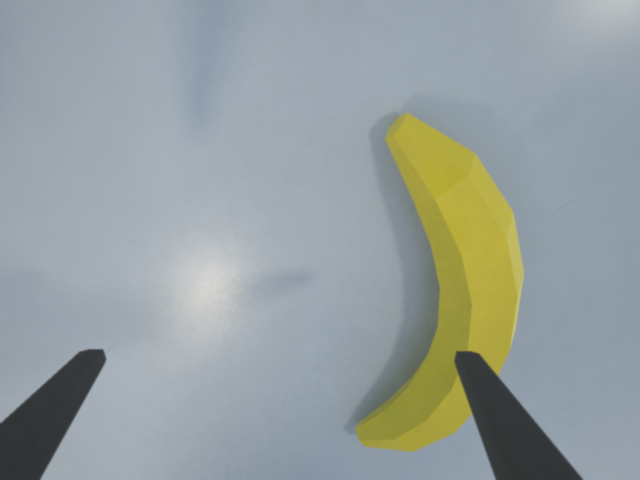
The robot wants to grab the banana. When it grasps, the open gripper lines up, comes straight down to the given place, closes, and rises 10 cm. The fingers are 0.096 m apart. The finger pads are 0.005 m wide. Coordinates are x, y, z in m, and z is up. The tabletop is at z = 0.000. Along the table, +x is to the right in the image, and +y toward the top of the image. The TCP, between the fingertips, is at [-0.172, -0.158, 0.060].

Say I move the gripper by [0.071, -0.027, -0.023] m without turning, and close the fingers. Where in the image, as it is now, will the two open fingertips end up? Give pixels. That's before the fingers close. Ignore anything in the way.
[355, 365] and [627, 367]

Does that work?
No.

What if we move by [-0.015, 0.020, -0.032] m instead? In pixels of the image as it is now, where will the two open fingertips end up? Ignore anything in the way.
[86, 237] and [387, 239]

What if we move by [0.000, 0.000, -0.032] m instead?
[146, 288] and [428, 290]
